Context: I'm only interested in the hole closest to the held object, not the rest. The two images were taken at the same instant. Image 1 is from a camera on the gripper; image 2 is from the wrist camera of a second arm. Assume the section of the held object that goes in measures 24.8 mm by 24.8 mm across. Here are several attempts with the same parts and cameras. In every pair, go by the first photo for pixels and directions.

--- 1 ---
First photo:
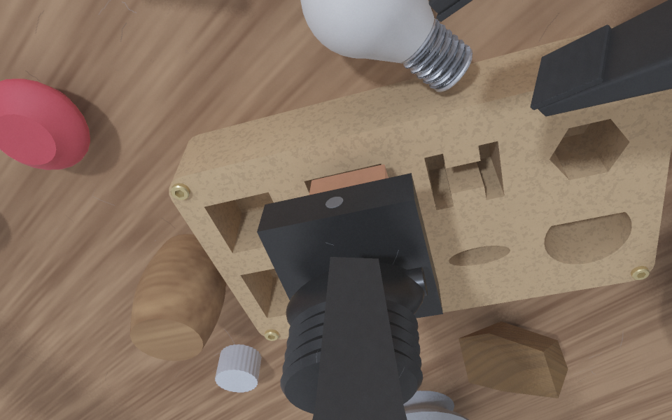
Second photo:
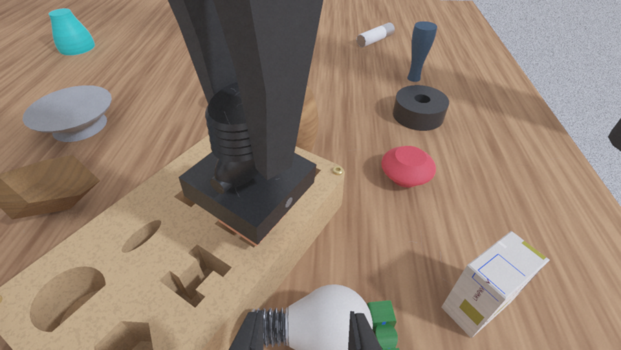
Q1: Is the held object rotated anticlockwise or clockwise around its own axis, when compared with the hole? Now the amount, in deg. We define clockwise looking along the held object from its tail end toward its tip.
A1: 0°
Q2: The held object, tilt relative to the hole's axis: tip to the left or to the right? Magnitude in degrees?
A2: right, 2°
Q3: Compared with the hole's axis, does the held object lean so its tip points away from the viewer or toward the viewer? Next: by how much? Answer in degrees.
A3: away, 5°
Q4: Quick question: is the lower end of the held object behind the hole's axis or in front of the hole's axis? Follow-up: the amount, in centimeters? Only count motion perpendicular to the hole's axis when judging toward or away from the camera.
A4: in front, 0.7 cm
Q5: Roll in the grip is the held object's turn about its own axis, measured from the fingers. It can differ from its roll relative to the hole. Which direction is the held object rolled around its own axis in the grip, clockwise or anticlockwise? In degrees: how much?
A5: anticlockwise, 19°
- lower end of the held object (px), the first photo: [357, 200]
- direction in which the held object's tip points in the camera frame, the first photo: [0.06, -0.58, 0.81]

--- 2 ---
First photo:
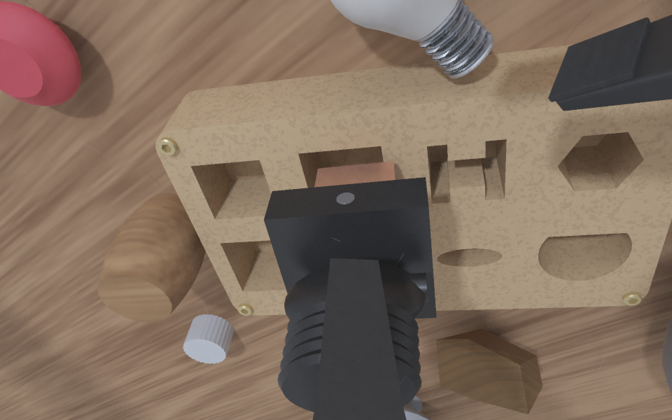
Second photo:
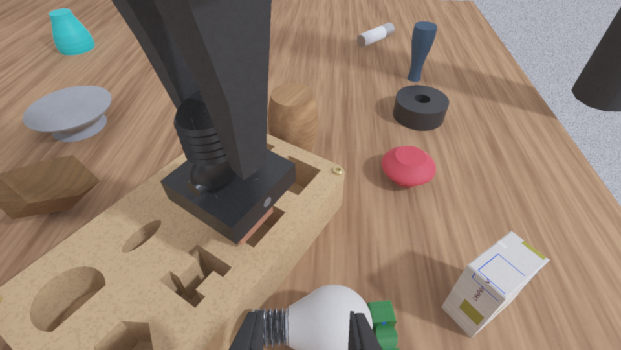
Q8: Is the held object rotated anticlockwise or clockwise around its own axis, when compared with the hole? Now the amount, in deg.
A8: clockwise, 1°
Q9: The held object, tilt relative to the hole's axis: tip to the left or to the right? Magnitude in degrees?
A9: left, 2°
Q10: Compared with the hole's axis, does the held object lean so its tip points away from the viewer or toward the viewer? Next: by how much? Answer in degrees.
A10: away, 4°
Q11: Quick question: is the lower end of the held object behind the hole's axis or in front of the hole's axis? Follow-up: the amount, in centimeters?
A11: behind, 0.1 cm
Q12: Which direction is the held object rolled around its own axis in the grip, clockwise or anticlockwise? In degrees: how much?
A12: anticlockwise, 12°
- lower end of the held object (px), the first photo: [360, 193]
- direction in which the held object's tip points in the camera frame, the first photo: [0.08, -0.62, 0.78]

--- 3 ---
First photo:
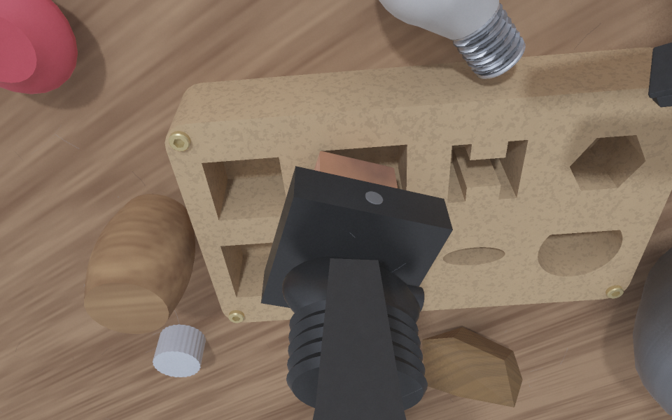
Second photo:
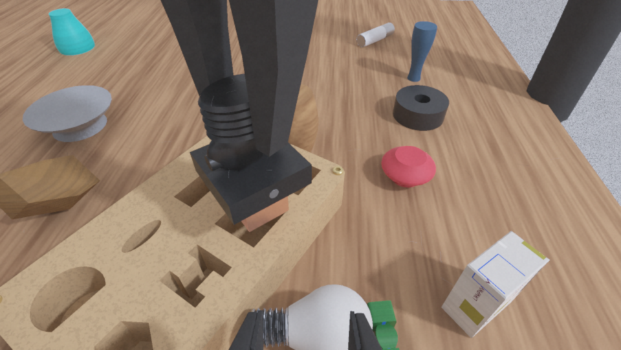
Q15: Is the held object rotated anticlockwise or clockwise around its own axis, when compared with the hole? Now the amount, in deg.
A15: clockwise, 21°
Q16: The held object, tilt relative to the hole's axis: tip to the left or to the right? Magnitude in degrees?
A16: 0°
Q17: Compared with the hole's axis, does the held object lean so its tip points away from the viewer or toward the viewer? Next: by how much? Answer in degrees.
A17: 0°
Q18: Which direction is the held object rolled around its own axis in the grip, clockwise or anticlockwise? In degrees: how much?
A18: clockwise, 14°
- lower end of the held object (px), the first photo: [346, 186]
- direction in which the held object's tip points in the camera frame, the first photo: [-0.02, -0.65, 0.76]

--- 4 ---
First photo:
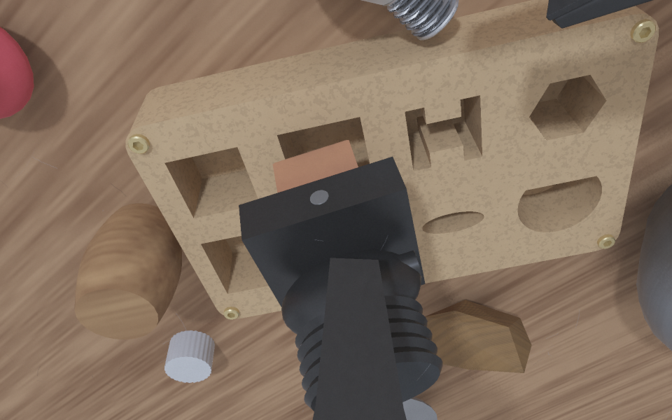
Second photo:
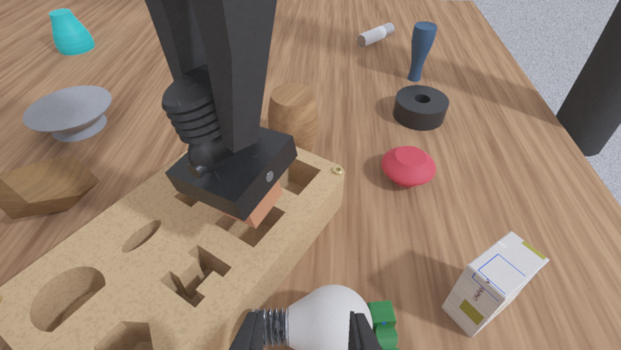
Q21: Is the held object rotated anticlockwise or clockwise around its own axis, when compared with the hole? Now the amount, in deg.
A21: anticlockwise, 2°
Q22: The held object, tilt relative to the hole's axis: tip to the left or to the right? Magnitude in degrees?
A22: left, 7°
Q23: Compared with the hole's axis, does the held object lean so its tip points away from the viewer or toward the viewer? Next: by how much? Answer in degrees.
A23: toward, 5°
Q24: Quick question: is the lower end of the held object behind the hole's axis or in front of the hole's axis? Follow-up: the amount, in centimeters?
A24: 0.0 cm
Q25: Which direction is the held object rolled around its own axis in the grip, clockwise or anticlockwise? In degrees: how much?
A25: anticlockwise, 17°
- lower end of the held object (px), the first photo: [320, 177]
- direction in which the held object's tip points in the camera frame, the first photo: [-0.19, -0.69, 0.69]

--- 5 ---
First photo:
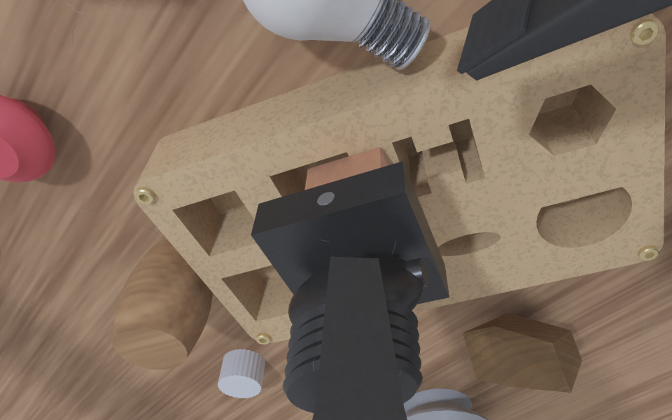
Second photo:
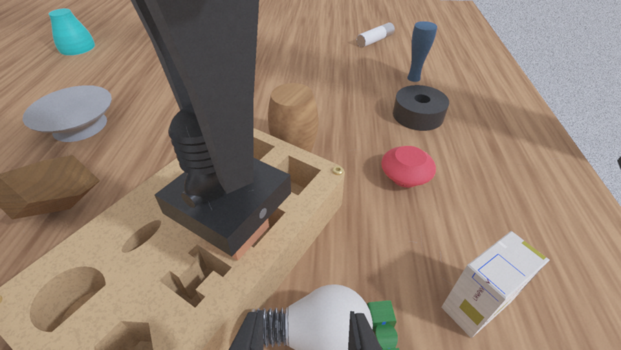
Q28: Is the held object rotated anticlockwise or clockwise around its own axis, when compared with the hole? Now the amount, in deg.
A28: anticlockwise, 1°
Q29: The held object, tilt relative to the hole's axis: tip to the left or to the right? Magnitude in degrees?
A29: right, 1°
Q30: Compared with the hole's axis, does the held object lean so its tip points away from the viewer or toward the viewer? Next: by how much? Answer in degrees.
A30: toward, 1°
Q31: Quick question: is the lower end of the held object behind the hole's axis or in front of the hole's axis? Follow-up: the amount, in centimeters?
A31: in front, 0.5 cm
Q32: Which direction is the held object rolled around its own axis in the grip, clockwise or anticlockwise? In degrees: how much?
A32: anticlockwise, 25°
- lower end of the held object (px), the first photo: [357, 184]
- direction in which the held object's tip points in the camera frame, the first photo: [0.05, -0.67, 0.74]
